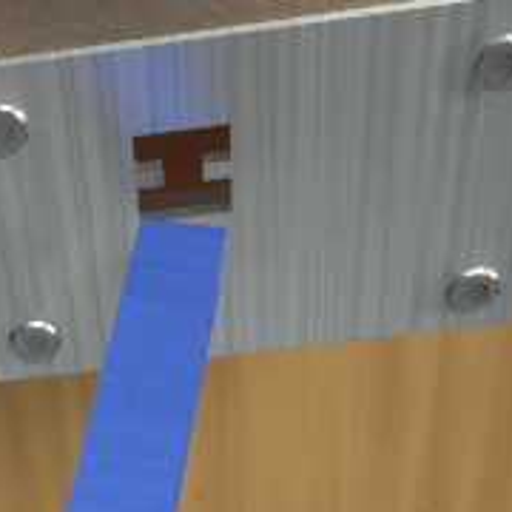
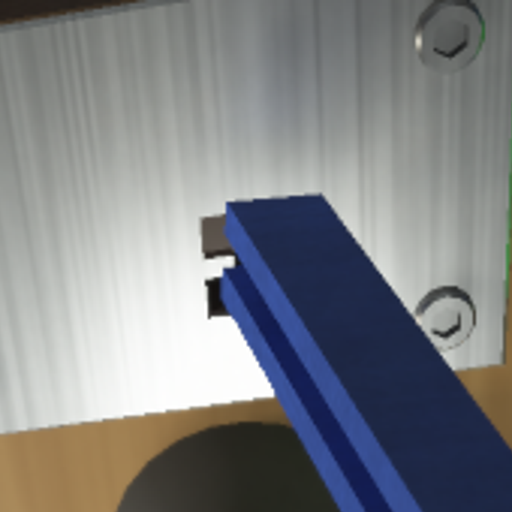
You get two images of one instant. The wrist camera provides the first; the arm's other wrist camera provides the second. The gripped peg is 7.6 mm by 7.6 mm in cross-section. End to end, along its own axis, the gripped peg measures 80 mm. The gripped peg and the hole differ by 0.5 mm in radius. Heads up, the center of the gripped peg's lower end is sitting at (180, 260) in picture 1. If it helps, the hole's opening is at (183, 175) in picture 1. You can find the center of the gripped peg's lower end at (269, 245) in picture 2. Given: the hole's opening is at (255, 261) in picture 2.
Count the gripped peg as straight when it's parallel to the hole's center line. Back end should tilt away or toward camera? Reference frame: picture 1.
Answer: away
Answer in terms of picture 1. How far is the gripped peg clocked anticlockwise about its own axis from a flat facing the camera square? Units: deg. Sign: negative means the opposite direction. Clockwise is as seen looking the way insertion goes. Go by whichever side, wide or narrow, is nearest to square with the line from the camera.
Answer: 6
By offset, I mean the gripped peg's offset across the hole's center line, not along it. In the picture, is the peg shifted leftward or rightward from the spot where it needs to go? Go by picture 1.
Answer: It's shifted leftward.
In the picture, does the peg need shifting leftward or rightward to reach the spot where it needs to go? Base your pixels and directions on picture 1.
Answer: It needs shifting rightward.
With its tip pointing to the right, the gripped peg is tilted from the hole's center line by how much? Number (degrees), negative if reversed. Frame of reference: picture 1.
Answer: 10
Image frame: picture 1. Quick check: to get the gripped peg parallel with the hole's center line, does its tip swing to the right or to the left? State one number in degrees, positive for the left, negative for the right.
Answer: 10
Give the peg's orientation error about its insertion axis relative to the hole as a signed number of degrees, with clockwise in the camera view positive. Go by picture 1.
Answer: 8°
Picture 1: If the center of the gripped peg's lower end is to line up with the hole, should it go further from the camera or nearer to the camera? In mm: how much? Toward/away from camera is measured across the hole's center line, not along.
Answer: 3.9 mm nearer
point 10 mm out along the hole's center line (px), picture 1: (189, 243)
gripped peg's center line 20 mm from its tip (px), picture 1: (148, 400)
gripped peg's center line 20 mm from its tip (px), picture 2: (346, 364)
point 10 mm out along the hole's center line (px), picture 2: (265, 312)
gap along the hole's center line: 6.7 mm
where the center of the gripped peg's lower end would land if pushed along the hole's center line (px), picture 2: (262, 213)
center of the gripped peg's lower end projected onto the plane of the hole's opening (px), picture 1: (176, 215)
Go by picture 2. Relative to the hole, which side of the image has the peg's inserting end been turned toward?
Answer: Left
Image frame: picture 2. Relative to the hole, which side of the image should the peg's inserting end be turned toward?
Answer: Right
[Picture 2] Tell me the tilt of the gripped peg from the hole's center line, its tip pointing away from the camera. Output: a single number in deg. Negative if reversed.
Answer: -5
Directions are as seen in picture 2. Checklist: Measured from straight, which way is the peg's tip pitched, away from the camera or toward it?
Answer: The tip is pitched 5° toward the camera.
